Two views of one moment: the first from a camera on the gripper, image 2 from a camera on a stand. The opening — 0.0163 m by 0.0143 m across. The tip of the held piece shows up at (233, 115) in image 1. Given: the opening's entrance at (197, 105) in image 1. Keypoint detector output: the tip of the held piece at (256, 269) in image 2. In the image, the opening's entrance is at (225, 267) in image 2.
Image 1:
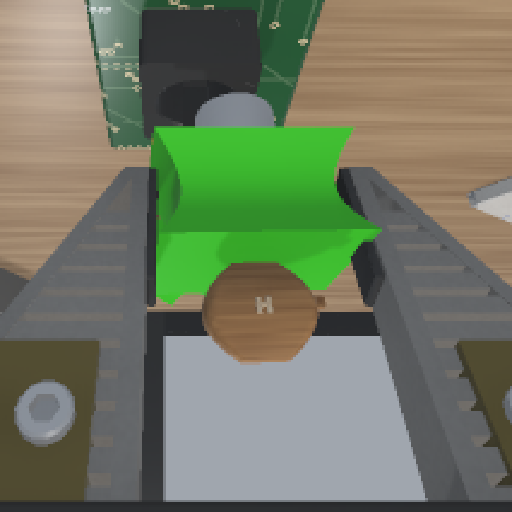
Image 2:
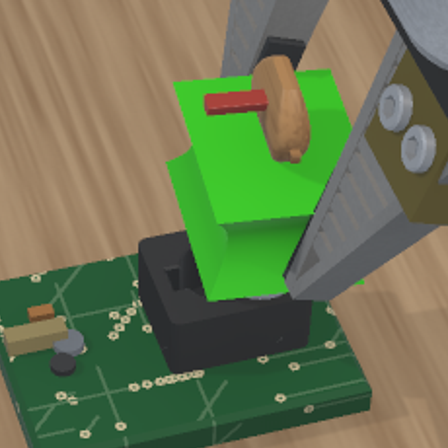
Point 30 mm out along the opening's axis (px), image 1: (202, 274)
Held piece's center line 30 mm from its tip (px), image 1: (256, 293)
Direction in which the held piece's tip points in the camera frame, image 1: [-0.05, -0.85, 0.53]
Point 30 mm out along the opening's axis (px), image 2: (232, 117)
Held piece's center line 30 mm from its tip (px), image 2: (278, 122)
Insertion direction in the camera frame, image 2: [-0.06, 0.55, 0.84]
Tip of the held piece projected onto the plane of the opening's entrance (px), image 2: (255, 288)
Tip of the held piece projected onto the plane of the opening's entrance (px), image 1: (231, 94)
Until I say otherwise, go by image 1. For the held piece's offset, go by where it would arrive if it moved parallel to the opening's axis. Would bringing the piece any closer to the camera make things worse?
Yes
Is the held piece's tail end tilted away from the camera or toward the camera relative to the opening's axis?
Toward
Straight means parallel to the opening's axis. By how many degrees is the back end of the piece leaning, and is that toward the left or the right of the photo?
3°, toward the right.
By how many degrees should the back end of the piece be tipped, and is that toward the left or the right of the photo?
3°, toward the left.
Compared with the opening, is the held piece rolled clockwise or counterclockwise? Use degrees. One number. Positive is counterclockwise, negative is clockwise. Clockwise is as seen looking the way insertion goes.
-5
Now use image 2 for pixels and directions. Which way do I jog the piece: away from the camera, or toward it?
away
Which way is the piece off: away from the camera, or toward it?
toward
